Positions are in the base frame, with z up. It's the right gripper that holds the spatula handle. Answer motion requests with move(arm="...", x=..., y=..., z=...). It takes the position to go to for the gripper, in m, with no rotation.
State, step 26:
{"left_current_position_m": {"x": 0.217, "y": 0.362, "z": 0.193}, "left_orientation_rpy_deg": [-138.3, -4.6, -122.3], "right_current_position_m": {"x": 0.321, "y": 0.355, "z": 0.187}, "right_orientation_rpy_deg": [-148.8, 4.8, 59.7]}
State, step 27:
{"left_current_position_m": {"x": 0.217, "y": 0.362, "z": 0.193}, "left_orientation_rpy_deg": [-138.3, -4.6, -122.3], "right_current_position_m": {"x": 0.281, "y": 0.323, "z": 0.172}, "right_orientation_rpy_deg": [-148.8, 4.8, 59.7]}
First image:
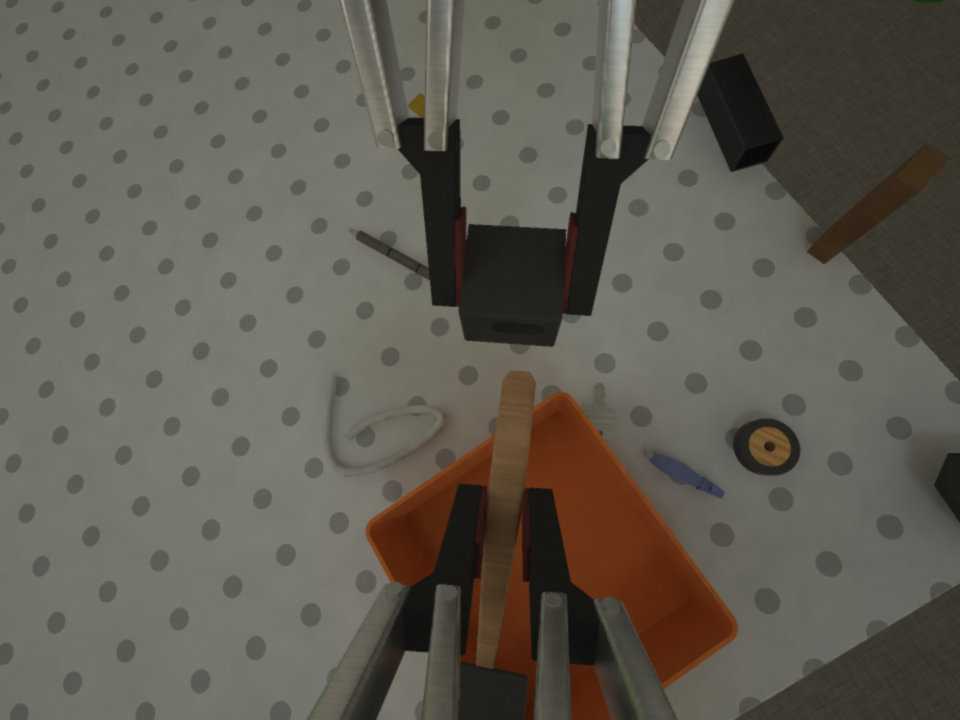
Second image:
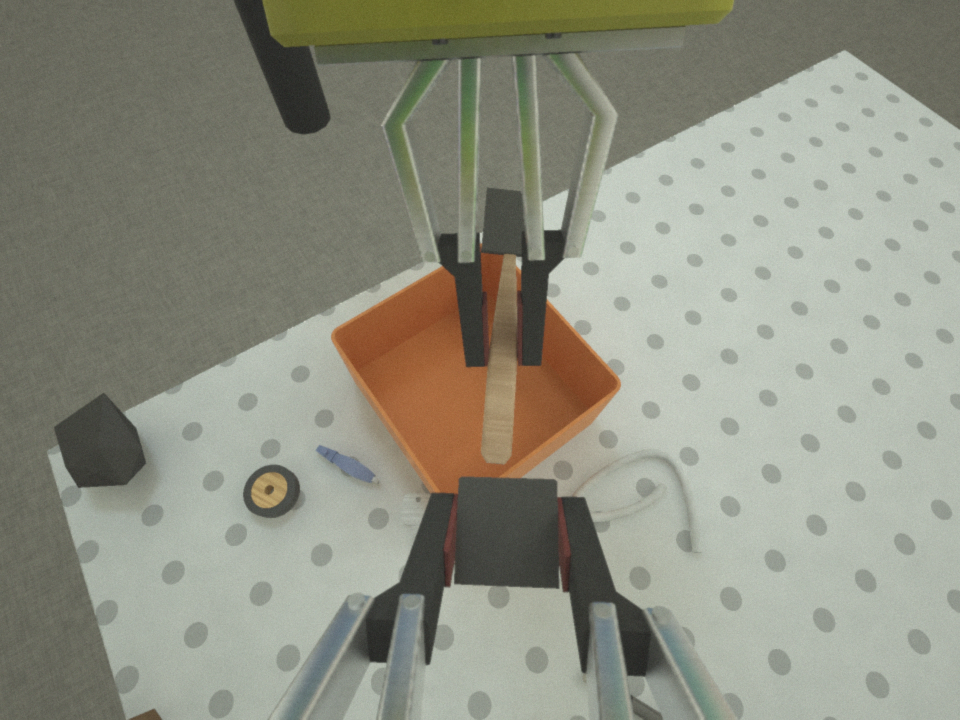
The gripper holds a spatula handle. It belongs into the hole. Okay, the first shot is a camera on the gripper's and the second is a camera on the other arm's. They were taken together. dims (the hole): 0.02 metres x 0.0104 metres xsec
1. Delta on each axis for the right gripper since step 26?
{"x": -0.040, "y": -0.032, "z": -0.015}
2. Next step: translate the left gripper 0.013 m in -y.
move(arm="left", x=0.217, y=0.349, z=0.193)
